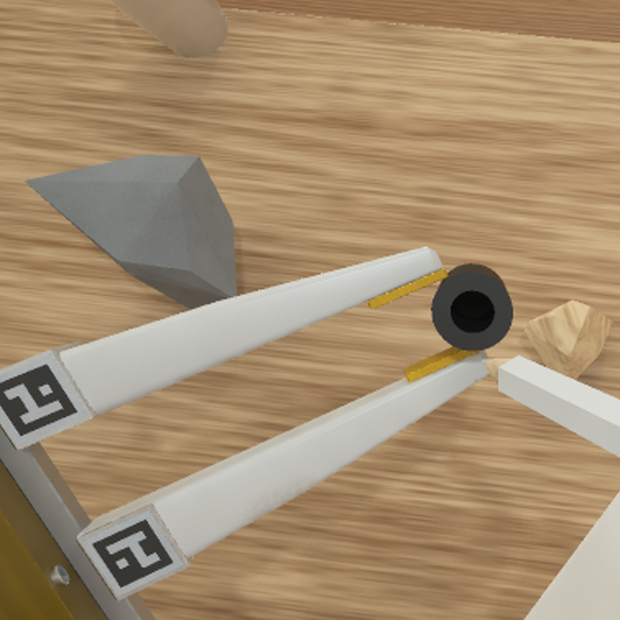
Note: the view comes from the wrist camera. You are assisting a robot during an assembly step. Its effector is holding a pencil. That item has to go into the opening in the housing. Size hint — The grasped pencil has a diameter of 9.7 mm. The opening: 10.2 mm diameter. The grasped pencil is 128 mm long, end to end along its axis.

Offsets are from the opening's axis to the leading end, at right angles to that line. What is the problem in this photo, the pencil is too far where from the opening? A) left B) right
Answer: B

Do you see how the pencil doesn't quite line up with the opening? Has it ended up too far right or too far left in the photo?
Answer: It's ended up too far right.

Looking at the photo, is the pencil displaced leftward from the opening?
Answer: No

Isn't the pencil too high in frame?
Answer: No

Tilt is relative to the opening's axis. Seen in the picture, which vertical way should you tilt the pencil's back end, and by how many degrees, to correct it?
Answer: Up, 2°

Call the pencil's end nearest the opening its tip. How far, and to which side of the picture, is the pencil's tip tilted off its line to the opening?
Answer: 17° to the left

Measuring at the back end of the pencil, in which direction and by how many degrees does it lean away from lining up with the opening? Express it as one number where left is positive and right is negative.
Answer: -17°

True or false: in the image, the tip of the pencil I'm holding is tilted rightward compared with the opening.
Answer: False
